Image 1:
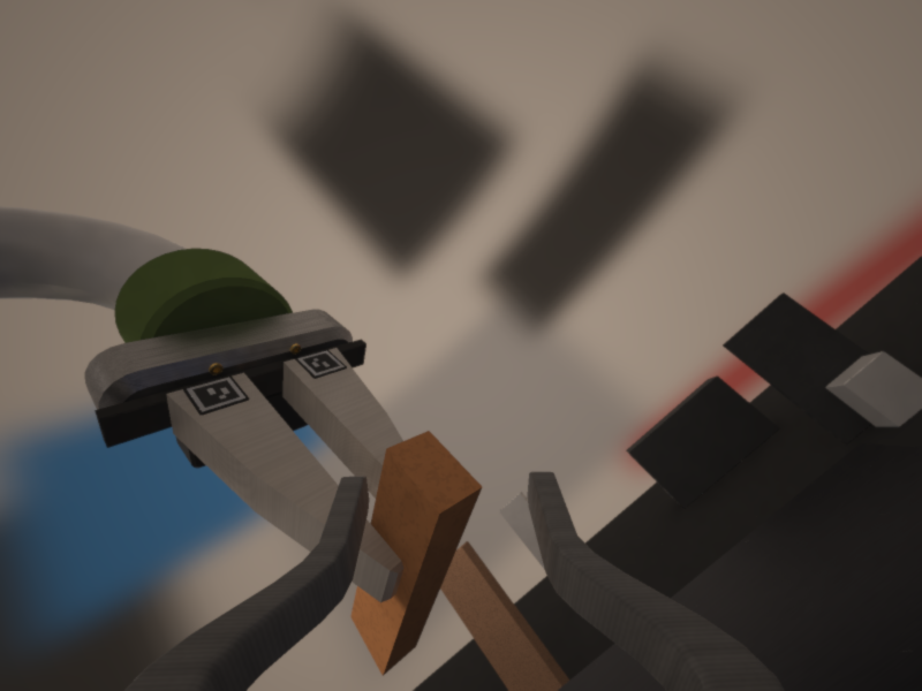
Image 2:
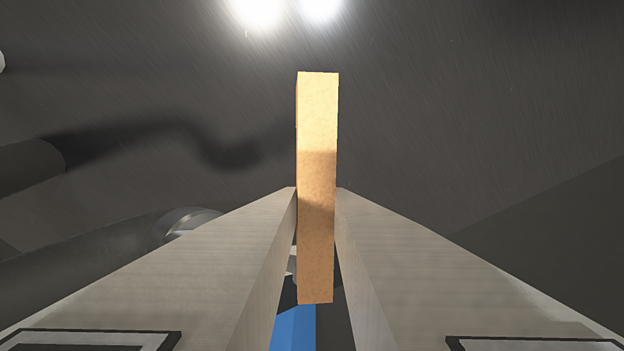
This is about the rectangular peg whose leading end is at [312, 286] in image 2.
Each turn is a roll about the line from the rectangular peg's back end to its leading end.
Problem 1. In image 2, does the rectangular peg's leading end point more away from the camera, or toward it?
away
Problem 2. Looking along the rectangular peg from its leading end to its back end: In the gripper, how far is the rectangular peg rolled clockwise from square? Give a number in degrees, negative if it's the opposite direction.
6
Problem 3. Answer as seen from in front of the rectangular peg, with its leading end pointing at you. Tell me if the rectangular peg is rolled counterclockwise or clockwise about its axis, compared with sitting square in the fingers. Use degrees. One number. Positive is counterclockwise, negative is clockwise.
-6
